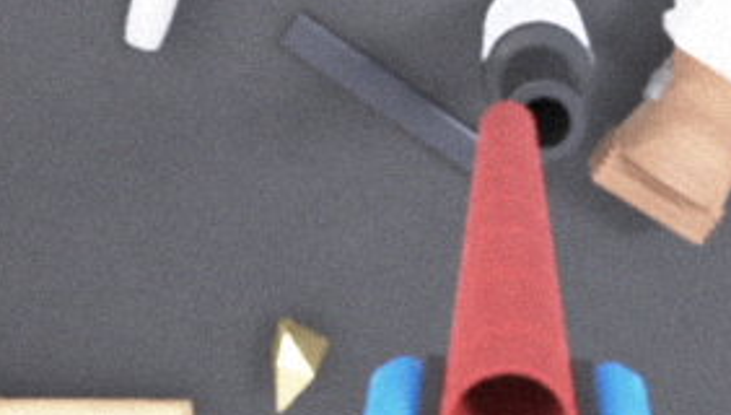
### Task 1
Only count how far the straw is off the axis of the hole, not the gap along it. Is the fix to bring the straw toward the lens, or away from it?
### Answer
Away from the lens, 4.5 mm.
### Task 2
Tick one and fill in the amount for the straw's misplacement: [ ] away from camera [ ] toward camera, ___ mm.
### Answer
Toward camera, 4.5 mm
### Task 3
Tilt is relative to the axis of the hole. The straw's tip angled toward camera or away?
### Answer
away
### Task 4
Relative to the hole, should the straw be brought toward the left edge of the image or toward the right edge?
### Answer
It should be brought toward the right edge.
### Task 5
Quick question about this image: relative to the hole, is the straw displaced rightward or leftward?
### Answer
It's displaced leftward.
